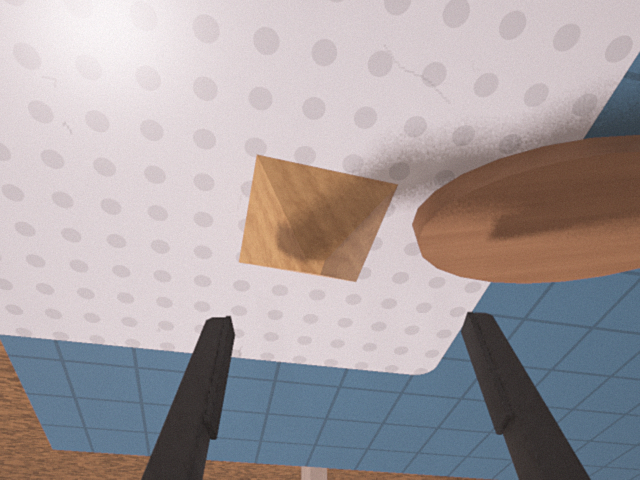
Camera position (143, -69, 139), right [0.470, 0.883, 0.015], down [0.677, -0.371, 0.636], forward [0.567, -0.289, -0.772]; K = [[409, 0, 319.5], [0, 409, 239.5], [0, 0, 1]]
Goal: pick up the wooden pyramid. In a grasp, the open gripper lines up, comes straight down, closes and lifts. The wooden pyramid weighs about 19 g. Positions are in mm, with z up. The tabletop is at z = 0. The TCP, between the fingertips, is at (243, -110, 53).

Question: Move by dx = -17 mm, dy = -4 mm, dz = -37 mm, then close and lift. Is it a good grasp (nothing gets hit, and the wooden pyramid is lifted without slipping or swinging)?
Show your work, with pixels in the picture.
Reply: Open fingertips: (211, 224) and (412, 221)
Their height above the table: 16 mm
Way in: clear.
The fingers overlap it by 6 mm from their tips.
They meet a corner or a slope.
That's too steep for friction to hold.
Answer: No.

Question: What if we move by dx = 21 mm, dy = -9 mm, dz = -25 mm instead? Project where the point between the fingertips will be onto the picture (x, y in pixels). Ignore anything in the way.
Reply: (346, 309)

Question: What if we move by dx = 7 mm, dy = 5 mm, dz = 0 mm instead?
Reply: (371, 330)

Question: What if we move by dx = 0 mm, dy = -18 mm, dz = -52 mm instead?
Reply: (303, 242)
